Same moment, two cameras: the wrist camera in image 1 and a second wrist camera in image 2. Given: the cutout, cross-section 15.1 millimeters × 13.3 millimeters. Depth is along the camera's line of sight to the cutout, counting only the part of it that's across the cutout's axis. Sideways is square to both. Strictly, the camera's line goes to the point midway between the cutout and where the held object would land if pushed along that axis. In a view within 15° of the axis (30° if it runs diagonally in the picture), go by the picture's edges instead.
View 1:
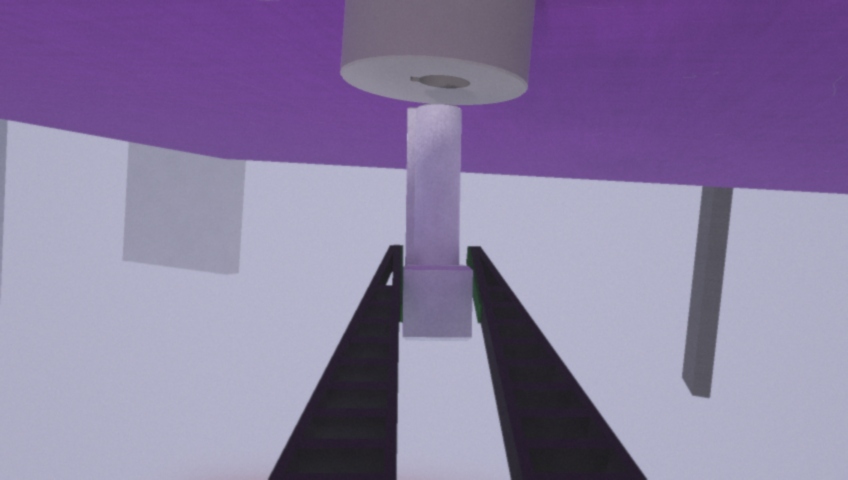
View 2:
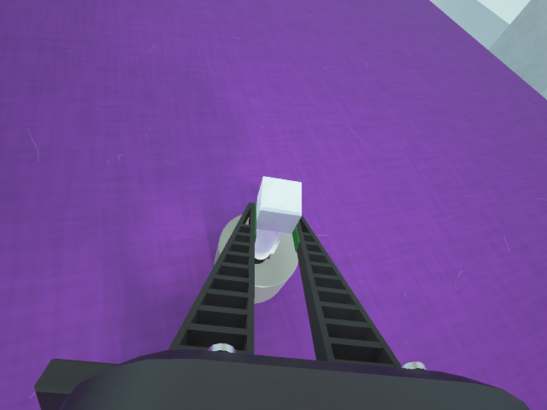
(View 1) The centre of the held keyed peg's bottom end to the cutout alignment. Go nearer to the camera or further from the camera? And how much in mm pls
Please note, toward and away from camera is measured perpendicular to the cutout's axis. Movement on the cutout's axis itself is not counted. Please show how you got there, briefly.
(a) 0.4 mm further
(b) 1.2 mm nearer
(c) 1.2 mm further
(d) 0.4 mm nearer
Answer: View 1: leading end at [438, 109], cutout at [444, 81]
View 2: leading end at [260, 249], cutout at [255, 253]
Let g be the gap along the axis, d the offset away from view 1's camera, and s the offset to the right in view 1
s ≈ -0.9 mm
In view 1 it looks 6.6 mm out along the axis: 0.97 g + 0.23 d = 6.6
In view 2 it looks 2.7 mm out along the axis: 0.48 g + 0.81 d - 0.33 s = 2.7
Solving: g = 7.1 mm, d = -1.2 mm
Answer: c

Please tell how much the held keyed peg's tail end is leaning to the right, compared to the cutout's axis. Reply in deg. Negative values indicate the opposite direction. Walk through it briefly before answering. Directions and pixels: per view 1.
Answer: Leading end at [438, 109]
50 mm back along its center line: [435, 309]
If it were straight, that would be at [422, 306]
The difference has a component of 13.1 px to the right
At about 3.97 px/mm, that's 13.1 / 3.97 = 3.3 mm
Its tail end leans asin(3.3 / 50) = 4° that way, so its leading end points to the left
Answer: +4

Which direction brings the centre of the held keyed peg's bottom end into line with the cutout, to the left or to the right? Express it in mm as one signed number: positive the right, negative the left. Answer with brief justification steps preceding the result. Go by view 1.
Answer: Leading end at [438, 109], cutout at [444, 81]
Gap along the axis ≈ 7.1 mm
Pushed straight in, it lands at [440, 80]
Its miss has a component of 3.6 px to the left
Scale that way ≈ 3.99 px/mm
Offset = 3.6 / 3.99 = 0.9 mm
Answer: +0.9

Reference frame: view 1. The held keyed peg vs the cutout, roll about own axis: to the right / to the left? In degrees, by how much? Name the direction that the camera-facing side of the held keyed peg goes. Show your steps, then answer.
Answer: Across its leading end, its midline runs from [413, 108] to [463, 109]
Matched to the cutout, that would run from [413, 108] to [463, 109]
So it's rolled about 0°
Answer: 0°

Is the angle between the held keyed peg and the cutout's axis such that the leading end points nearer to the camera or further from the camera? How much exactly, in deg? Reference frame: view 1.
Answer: further, 4°

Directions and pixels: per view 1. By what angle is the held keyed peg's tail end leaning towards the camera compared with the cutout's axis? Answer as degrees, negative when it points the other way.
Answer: +4
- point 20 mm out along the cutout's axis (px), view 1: [437, 161]
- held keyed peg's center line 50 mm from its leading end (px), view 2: [278, 202]
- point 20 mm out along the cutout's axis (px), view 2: [263, 236]
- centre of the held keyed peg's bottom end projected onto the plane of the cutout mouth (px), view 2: [257, 255]
